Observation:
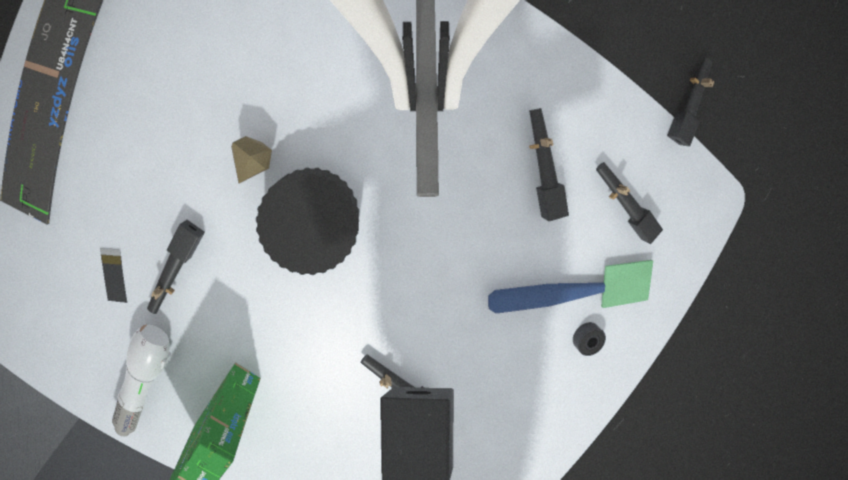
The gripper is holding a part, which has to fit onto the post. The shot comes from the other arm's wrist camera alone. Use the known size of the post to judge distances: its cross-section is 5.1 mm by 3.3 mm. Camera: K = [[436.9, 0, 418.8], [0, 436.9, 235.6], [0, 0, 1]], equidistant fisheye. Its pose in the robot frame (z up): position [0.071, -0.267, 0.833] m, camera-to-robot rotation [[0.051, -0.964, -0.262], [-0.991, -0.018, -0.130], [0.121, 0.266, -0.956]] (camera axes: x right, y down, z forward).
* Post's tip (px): (427, 195)
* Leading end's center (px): (418, 392)
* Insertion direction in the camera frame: [0.00, -0.99, 0.16]
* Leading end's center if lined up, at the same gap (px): (428, 390)
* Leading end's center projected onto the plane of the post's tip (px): (417, 192)

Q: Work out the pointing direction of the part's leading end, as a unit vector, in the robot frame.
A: [0.91, 0.00, -0.41]

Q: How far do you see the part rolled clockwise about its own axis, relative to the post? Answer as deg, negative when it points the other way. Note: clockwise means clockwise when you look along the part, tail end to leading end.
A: -8

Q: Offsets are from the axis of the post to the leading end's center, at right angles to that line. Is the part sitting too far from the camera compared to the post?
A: No

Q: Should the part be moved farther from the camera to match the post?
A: Yes

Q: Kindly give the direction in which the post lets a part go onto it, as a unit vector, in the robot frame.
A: [0.91, 0.00, -0.41]

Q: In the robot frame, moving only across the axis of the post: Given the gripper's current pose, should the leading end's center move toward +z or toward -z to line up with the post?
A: -z
